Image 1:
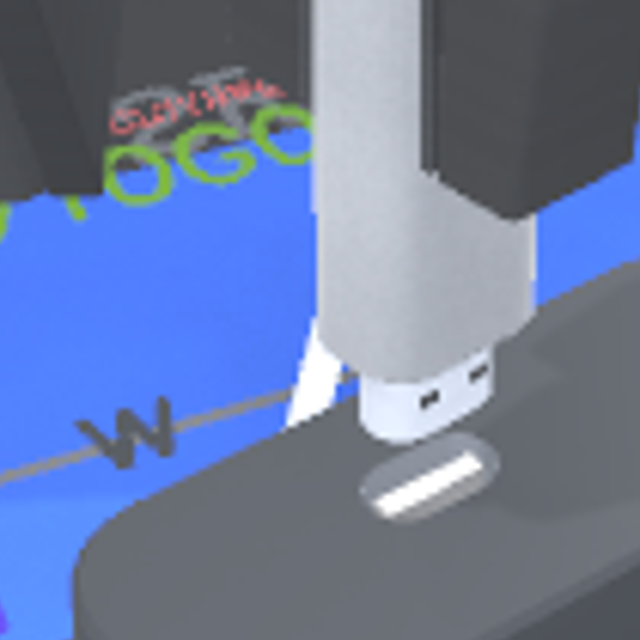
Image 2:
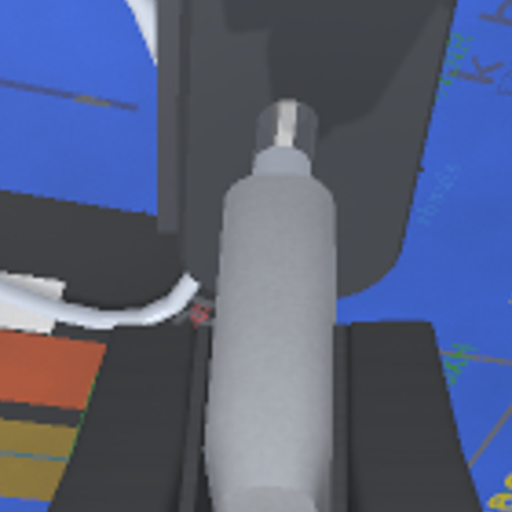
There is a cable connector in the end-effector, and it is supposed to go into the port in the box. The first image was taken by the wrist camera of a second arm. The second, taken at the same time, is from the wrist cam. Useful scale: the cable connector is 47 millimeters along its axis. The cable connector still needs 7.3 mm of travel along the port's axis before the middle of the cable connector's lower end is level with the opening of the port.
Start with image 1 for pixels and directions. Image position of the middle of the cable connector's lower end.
(425, 405)
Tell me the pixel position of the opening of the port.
(430, 476)
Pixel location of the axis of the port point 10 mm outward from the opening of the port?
(431, 385)
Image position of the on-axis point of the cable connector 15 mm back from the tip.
(427, 248)
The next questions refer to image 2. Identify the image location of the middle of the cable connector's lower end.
(283, 183)
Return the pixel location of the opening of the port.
(285, 139)
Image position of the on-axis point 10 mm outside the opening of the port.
(291, 200)
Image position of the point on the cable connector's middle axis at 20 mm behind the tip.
(277, 310)
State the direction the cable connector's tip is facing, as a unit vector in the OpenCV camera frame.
[0.00, -0.75, 0.66]
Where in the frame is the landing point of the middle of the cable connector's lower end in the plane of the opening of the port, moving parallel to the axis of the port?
(279, 139)
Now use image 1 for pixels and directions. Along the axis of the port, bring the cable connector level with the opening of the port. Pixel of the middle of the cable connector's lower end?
(425, 471)
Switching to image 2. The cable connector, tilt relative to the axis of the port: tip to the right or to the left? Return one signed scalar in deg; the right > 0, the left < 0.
5
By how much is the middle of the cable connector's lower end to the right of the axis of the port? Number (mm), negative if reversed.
-0.7
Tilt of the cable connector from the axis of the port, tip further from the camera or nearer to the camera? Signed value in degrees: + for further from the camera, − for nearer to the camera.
5
